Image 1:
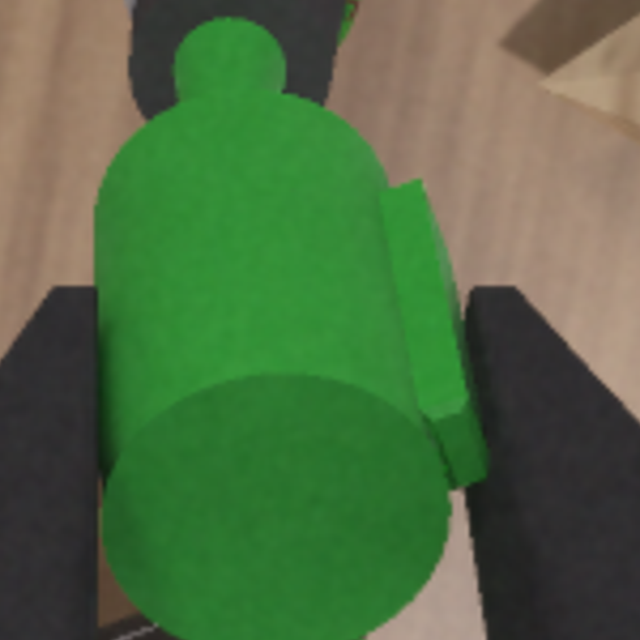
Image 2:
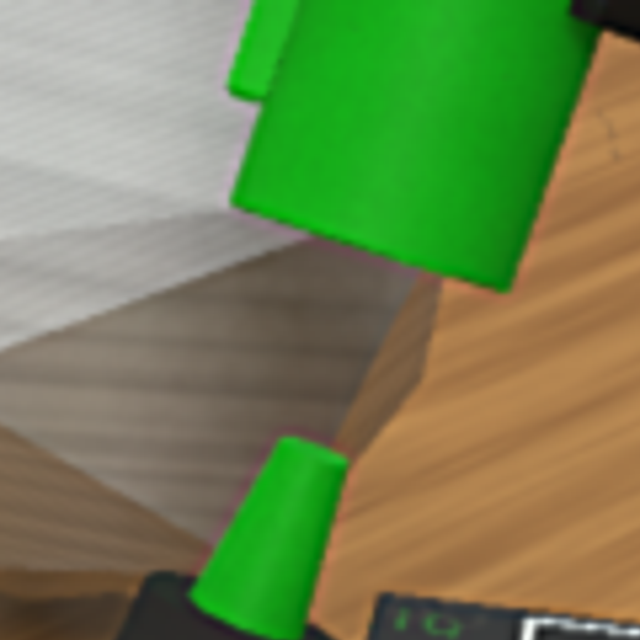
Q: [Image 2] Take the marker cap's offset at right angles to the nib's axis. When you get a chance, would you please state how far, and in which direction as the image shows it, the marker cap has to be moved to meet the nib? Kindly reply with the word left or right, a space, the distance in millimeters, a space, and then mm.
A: right 2 mm
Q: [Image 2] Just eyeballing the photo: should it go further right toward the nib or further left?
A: It should go further right.
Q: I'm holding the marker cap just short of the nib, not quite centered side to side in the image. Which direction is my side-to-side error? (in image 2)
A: Leftward.
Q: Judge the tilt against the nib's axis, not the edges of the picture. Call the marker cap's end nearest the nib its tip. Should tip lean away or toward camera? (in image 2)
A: away
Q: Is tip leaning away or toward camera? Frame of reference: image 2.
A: toward
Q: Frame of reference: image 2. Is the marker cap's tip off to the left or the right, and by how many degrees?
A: The right, 4°
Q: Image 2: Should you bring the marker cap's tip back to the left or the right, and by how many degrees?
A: The left, 4°
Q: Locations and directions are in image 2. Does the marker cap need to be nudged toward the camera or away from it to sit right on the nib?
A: Toward it
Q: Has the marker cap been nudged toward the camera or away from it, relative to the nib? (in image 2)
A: Away from it
